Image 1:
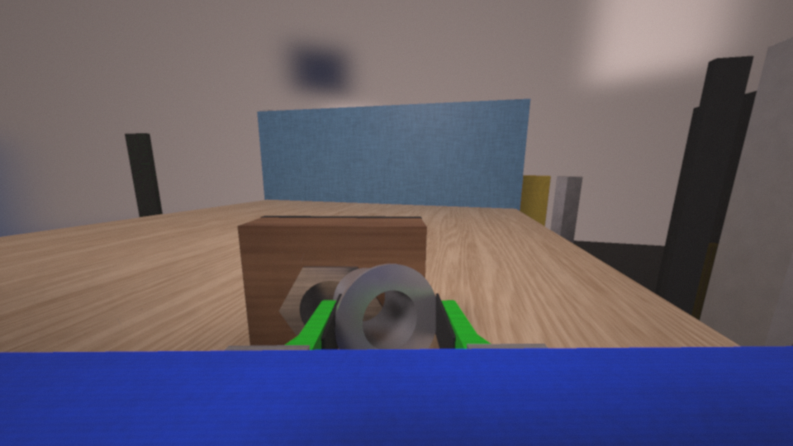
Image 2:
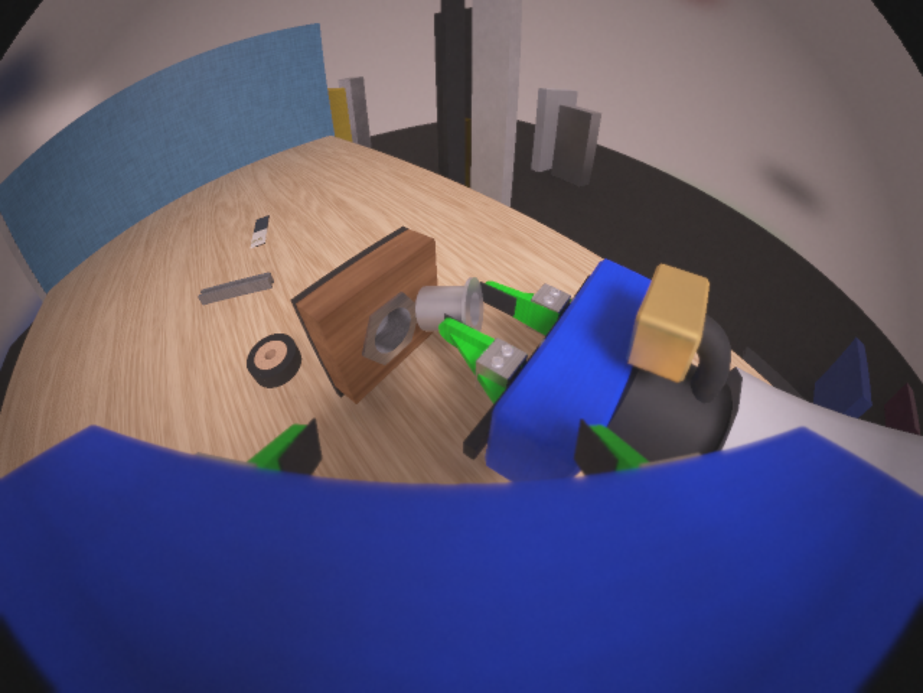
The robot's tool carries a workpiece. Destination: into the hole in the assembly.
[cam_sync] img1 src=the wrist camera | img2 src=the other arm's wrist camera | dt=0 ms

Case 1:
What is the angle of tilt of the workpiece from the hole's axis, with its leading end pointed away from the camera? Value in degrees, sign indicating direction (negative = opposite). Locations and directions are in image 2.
-1
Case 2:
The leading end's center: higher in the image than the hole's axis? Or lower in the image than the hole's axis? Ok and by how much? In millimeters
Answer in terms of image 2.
Higher, 20.5 mm
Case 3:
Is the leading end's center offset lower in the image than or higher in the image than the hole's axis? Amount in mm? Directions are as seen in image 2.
Higher, 20.5 mm
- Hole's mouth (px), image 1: (331, 310)
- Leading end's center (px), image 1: (364, 298)
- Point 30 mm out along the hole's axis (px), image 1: (313, 354)
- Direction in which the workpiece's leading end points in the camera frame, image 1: [-0.39, 0.04, 0.92]
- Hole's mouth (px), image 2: (393, 330)
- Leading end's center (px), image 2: (425, 308)
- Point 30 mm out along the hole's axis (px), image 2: (432, 354)
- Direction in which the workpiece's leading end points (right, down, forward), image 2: [-0.94, -0.04, 0.34]
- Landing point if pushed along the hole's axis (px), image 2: (410, 300)
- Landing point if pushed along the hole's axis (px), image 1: (366, 286)
